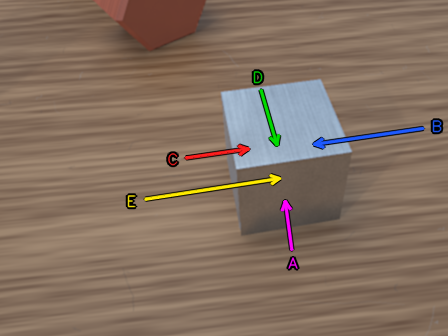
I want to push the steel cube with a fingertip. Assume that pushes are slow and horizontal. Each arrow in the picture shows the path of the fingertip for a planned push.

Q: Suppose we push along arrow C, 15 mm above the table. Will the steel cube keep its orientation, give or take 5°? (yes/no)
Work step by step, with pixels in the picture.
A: The push goes from (186, 157) to (247, 148).
In the picture, it goes mostly right.
The center of mass is at (281, 156). Projected to the push's height, it's at (281, 167).
The push's line passes above the center of mass.
Pushing right, above the center of mass, turns it clockwise.
Answer: no
